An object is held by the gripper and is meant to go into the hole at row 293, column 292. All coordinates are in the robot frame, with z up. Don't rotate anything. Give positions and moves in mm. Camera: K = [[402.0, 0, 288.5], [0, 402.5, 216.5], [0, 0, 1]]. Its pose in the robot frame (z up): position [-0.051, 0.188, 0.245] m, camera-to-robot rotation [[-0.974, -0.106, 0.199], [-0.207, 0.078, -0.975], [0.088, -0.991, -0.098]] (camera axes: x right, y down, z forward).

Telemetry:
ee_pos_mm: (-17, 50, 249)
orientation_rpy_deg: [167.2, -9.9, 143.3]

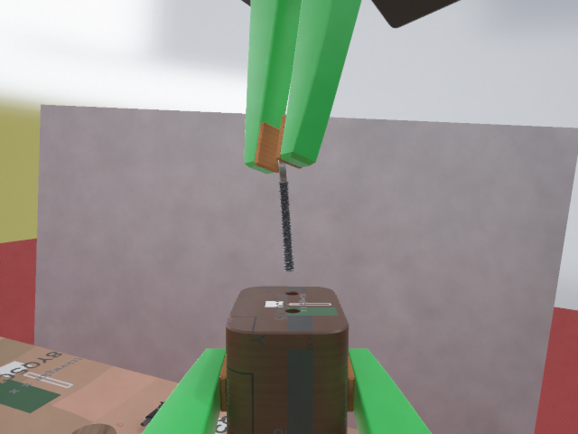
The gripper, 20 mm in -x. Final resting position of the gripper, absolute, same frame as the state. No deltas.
(-37, 50, 249)
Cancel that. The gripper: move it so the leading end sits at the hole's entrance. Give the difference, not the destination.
(-3, 9, -5)
